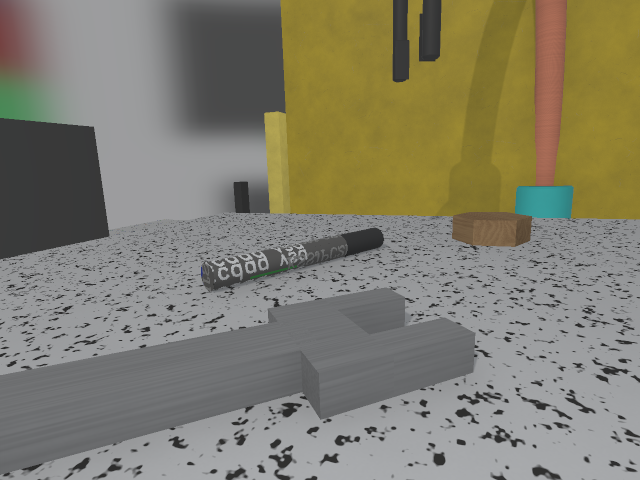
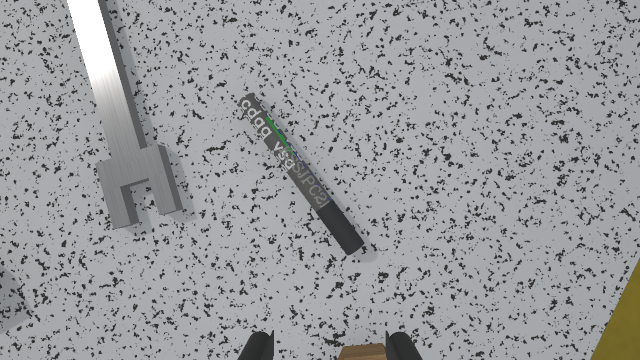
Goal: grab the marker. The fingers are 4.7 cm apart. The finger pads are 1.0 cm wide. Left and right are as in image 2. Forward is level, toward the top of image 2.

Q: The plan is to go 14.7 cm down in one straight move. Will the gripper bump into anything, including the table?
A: Yes.
